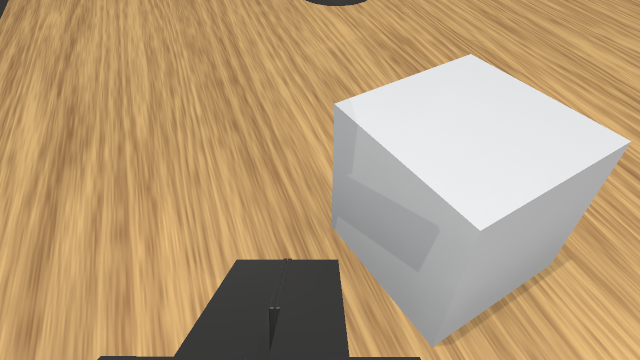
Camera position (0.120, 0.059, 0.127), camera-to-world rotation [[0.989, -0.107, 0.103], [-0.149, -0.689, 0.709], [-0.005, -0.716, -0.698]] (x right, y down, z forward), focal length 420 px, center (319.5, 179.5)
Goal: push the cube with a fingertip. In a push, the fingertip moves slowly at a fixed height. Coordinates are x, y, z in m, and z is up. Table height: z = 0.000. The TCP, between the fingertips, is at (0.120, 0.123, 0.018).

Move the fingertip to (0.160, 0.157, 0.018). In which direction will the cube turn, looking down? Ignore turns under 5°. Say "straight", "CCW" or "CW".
CW

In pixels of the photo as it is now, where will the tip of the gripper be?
(391, 197)
